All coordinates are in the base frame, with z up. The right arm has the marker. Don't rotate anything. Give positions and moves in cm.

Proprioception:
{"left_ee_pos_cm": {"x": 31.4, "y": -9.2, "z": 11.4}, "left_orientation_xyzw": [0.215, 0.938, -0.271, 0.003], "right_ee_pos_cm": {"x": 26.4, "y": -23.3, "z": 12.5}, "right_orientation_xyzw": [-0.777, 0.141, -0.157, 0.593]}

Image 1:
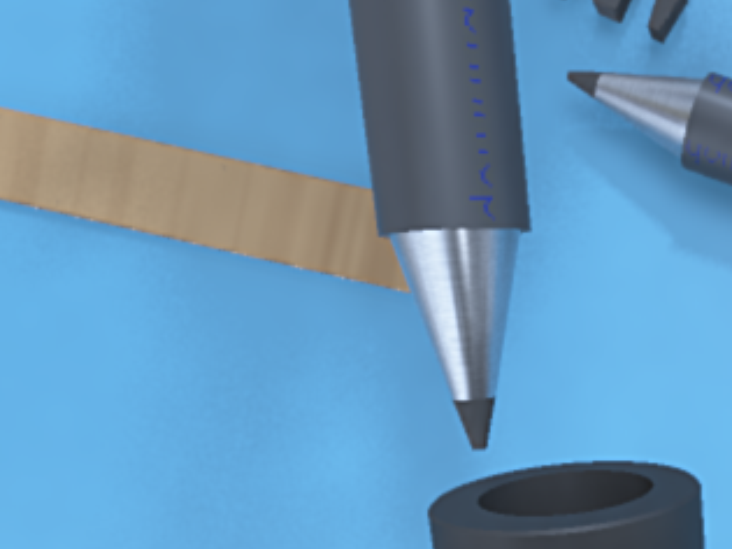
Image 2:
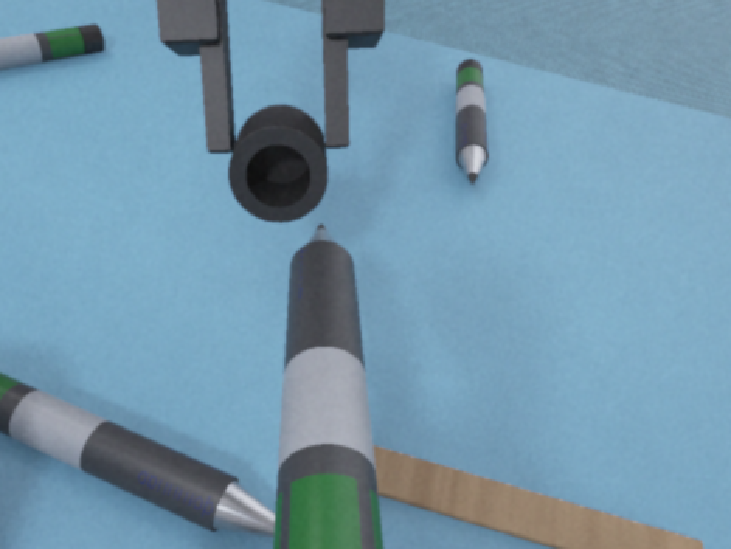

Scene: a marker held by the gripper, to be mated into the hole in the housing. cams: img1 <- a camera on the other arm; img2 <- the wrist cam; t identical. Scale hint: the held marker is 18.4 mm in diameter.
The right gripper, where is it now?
{"x": 26.4, "y": -23.3, "z": 12.5}
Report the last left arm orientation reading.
[0.215, 0.938, -0.271, 0.003]
